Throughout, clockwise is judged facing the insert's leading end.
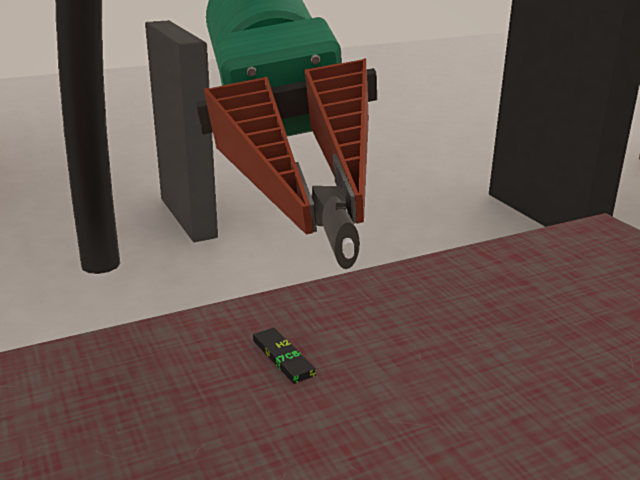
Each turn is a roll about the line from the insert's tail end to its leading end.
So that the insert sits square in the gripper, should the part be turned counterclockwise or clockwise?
Counterclockwise
